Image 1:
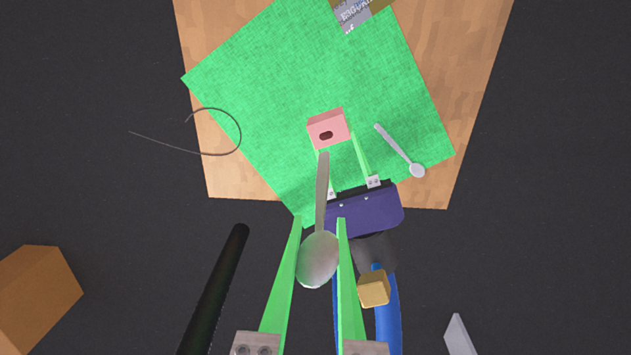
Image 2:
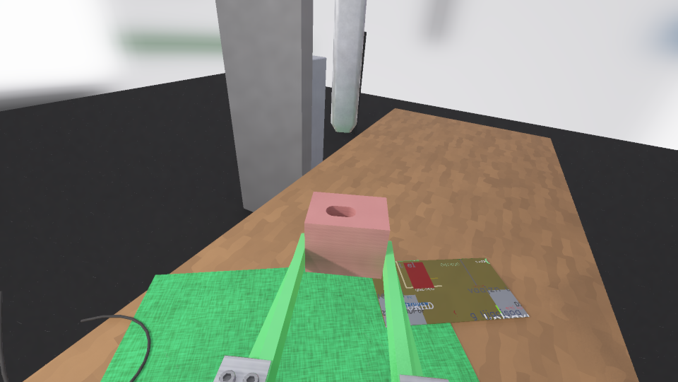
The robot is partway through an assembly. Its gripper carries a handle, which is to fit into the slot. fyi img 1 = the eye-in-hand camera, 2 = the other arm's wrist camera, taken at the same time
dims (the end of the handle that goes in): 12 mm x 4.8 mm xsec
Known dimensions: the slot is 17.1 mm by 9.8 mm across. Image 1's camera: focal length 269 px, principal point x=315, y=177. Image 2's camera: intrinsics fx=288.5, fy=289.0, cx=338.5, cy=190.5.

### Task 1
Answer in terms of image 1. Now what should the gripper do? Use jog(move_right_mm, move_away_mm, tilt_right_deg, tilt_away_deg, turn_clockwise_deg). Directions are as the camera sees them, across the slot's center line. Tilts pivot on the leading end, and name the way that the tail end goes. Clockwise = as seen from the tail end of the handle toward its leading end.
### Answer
jog(0.8, -1.5, 0, 0, 0)
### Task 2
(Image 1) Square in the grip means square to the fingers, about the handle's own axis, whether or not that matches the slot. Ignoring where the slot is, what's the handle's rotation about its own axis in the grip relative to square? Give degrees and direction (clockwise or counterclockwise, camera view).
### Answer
23° counterclockwise
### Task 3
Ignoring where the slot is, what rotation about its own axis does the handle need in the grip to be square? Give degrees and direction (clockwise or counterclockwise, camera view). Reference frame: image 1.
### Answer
23° clockwise
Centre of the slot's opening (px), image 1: x=326, y=135
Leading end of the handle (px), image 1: x=324, y=152
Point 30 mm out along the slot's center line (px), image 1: x=325, y=145
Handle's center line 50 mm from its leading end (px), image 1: x=322, y=176
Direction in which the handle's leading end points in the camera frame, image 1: [0.06, -0.48, 0.88]
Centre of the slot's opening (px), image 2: x=341, y=211
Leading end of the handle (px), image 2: x=343, y=131
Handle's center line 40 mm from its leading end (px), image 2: x=348, y=34
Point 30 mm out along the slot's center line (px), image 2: x=344, y=162
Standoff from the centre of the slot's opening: 46.9 mm
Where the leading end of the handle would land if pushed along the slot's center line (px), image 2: x=338, y=212
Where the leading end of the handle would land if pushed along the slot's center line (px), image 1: x=325, y=136
